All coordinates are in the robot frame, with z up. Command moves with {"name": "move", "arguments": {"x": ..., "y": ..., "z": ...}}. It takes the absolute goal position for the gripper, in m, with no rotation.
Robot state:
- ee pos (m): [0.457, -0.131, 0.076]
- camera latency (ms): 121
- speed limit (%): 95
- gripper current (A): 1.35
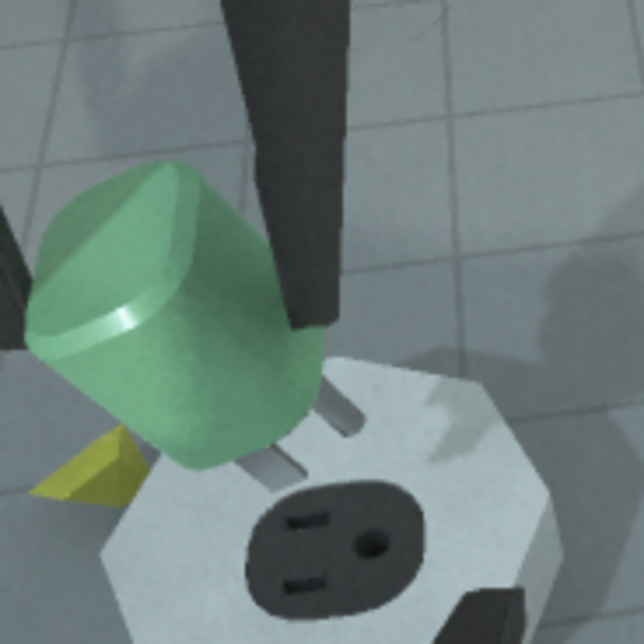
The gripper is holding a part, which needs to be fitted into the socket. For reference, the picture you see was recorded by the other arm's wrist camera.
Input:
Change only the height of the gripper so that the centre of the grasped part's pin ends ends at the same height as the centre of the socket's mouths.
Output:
{"name": "move", "arguments": {"x": 0.457, "y": -0.131, "z": 0.051}}
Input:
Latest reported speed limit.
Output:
95%
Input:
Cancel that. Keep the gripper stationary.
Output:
{"name": "move", "arguments": {"x": 0.457, "y": -0.131, "z": 0.076}}
